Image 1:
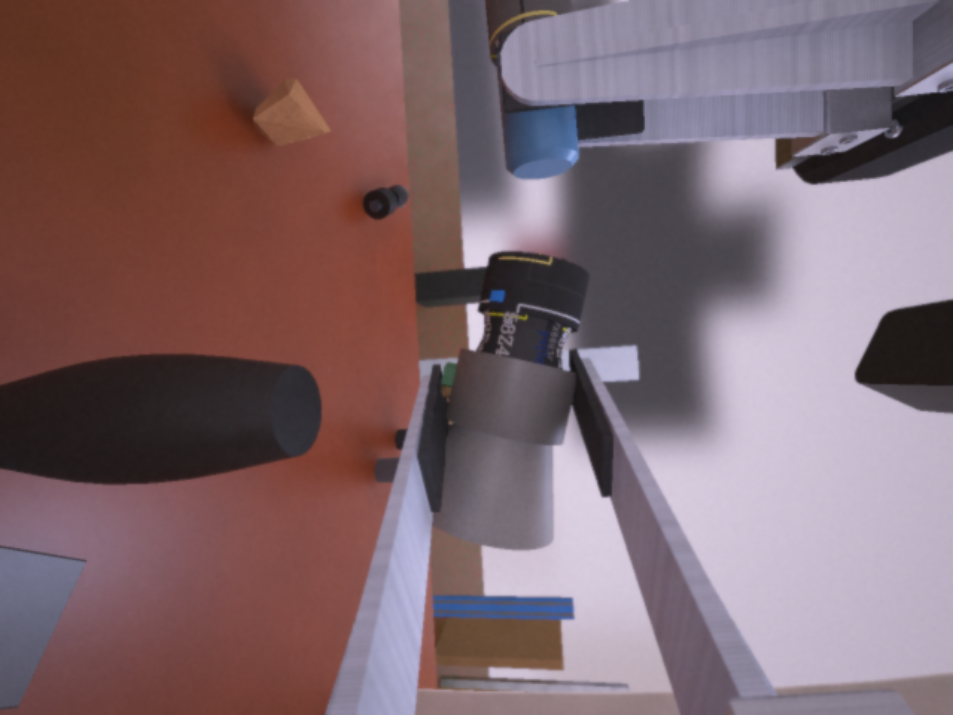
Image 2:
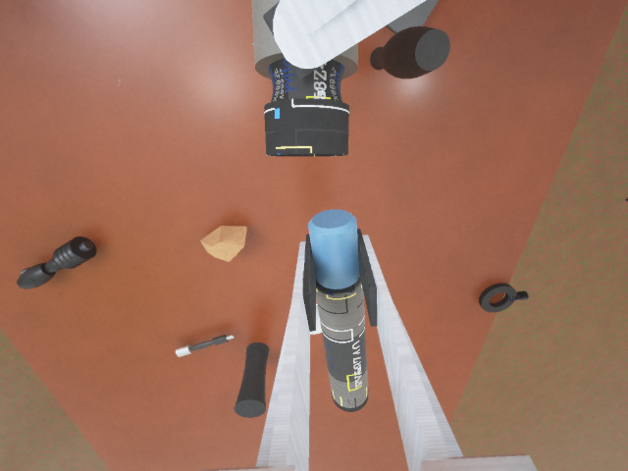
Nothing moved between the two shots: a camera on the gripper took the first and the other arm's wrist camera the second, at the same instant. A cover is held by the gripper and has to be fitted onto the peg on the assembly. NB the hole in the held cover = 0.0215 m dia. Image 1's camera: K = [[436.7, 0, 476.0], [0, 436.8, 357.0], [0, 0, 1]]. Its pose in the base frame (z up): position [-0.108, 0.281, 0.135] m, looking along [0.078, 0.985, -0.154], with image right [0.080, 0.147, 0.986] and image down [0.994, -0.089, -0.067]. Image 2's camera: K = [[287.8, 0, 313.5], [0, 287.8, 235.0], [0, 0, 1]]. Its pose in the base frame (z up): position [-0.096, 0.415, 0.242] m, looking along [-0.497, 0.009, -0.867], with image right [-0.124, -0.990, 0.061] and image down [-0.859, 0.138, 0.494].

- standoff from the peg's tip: 26 mm
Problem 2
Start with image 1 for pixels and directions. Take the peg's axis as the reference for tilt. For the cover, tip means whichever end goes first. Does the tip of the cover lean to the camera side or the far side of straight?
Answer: It leans to the far side, by 8.2°.
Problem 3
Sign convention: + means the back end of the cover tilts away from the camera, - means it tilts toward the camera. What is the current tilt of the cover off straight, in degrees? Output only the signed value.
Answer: -8.2
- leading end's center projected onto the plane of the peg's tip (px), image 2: (315, 216)
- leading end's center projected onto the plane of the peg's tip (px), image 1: (530, 178)
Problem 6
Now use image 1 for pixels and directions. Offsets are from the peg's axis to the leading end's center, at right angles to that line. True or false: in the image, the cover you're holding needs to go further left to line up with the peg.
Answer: False
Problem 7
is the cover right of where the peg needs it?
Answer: no
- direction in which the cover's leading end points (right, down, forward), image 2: [0.00, 0.97, 0.24]
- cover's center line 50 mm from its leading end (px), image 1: (502, 432)
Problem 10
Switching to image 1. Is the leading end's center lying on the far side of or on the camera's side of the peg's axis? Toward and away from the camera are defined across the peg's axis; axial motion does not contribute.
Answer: far side
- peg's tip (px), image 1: (542, 169)
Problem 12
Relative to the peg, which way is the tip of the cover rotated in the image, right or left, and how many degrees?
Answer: Right, 16.9 degrees
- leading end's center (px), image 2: (307, 155)
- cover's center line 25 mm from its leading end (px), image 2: (306, 81)
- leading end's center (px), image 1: (538, 267)
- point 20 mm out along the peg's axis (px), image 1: (548, 242)
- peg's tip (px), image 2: (331, 218)
